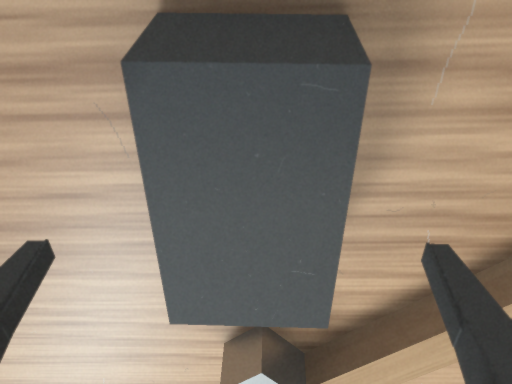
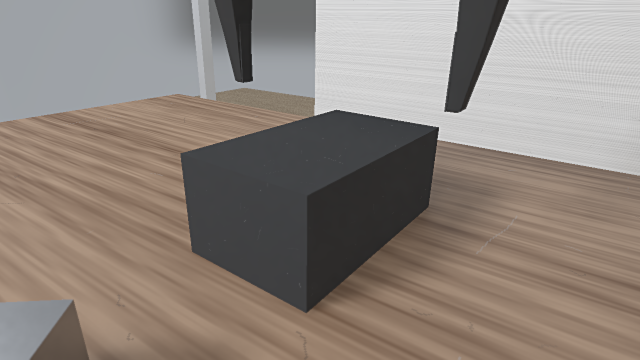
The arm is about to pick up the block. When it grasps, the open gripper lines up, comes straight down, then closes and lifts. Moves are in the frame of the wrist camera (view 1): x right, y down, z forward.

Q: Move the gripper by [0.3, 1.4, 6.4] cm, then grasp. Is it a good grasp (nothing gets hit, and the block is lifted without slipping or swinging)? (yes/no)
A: yes

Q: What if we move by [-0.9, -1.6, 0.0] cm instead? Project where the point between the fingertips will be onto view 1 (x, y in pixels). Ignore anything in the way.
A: [200, 191]

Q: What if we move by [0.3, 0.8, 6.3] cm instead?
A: [248, 248]

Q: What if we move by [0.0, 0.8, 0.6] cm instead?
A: [235, 274]

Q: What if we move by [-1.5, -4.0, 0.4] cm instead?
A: [182, 108]
